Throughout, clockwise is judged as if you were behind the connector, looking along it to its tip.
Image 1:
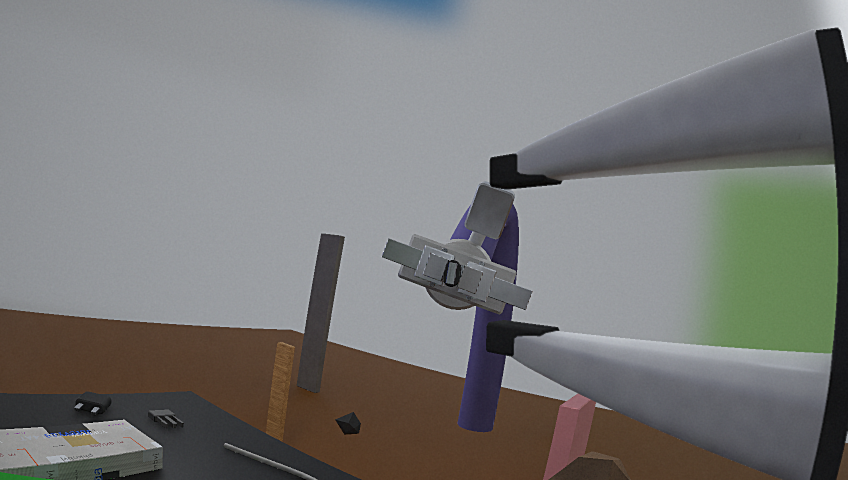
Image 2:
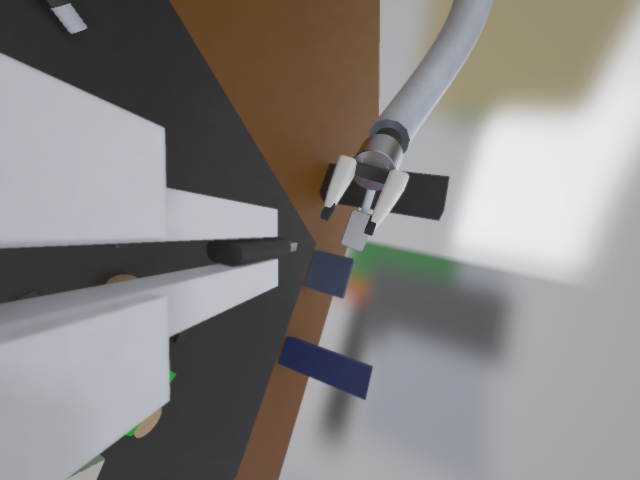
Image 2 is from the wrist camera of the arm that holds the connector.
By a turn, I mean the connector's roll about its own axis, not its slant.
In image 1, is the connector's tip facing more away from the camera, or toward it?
toward
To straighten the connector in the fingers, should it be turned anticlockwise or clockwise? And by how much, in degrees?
anticlockwise, 11 degrees
